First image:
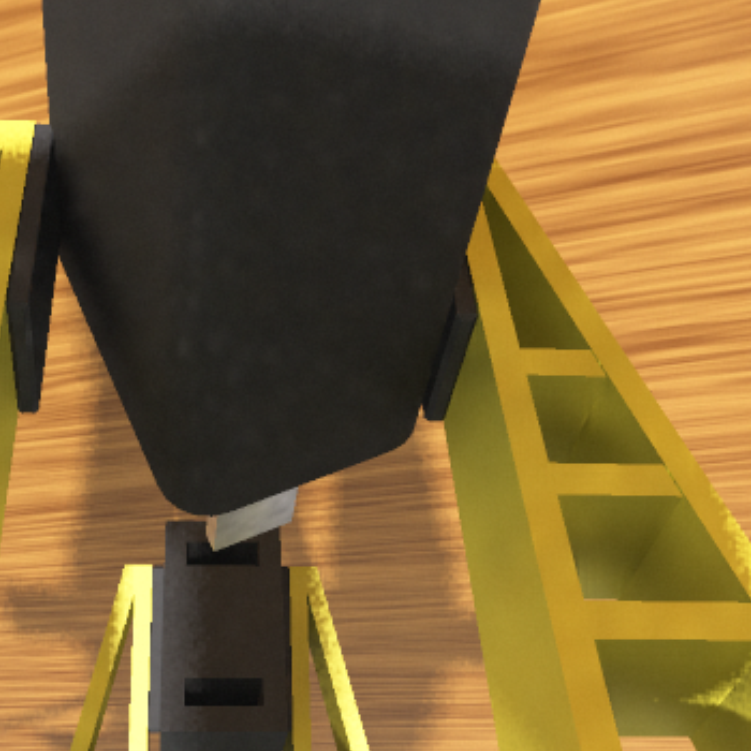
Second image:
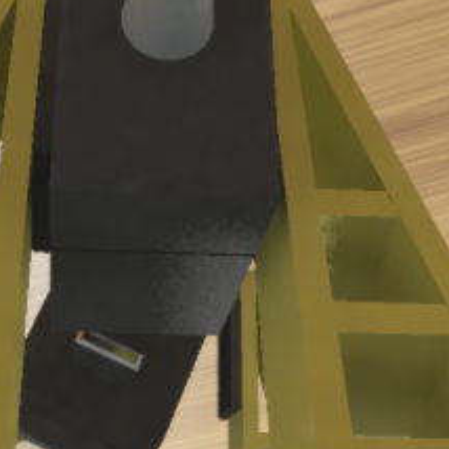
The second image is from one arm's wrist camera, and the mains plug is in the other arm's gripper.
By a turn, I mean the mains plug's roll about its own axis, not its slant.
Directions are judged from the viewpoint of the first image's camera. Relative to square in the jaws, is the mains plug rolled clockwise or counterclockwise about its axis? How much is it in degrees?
Counterclockwise, 23.0 degrees
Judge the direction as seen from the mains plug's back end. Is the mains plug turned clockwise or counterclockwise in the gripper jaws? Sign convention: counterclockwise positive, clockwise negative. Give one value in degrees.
23.0
